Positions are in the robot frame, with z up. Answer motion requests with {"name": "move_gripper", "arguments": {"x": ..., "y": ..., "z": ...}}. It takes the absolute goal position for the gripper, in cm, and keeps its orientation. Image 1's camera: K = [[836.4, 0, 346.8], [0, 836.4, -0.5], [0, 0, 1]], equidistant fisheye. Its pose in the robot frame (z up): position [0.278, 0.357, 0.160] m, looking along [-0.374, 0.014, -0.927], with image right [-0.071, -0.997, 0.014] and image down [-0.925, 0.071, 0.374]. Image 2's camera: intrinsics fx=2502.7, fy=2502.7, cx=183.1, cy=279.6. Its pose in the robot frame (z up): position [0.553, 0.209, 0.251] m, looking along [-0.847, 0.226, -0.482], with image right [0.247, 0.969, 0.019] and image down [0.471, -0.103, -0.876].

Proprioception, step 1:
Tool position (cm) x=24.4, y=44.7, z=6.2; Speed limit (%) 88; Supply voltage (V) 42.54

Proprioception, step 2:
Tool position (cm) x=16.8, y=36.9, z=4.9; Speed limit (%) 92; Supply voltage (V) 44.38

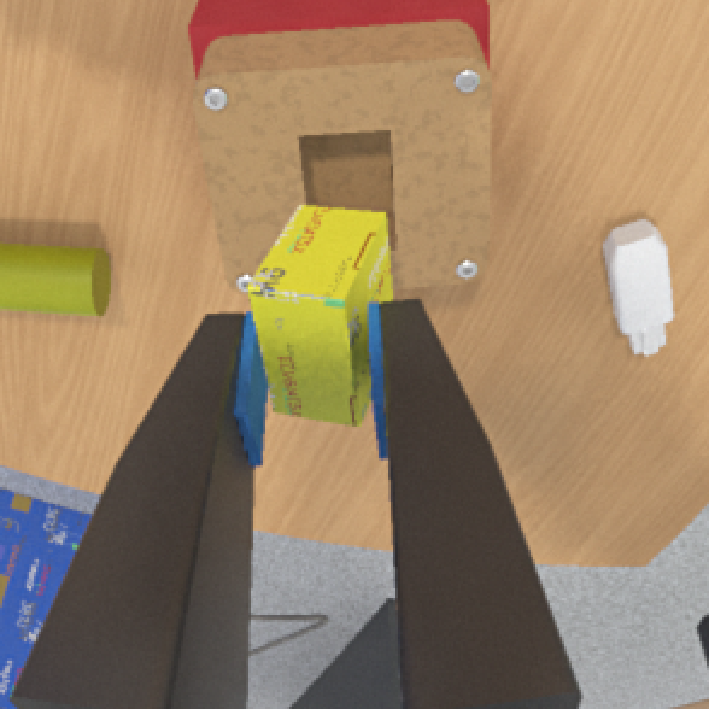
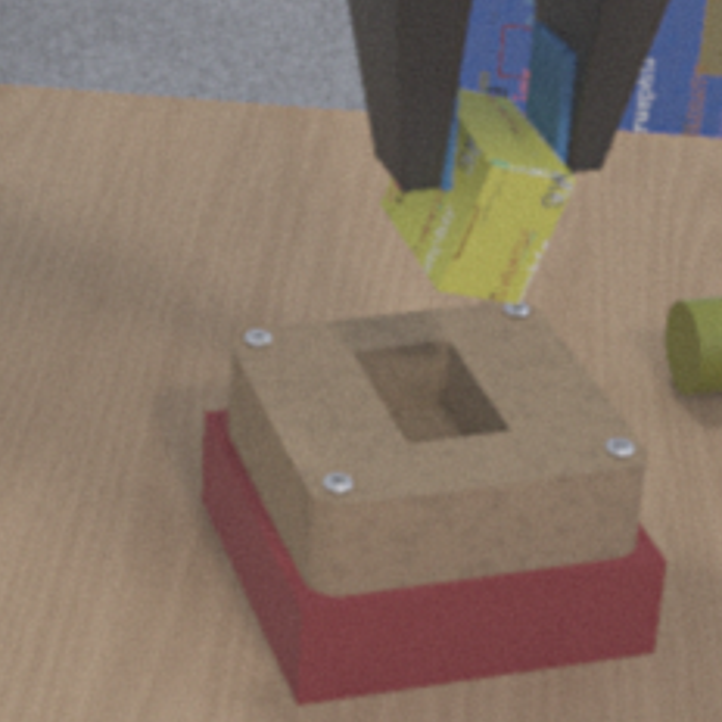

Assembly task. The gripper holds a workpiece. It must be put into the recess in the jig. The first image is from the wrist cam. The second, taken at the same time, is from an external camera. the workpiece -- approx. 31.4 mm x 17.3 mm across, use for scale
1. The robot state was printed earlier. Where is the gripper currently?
x=16.8, y=36.9, z=4.9
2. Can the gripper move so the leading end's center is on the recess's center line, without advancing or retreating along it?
{"name": "move_gripper", "arguments": {"x": 16.5, "y": 36.9, "z": 4.9}}
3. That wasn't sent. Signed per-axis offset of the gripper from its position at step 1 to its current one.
x=-7.6, y=-7.8, z=-1.3
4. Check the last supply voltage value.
44.38 V
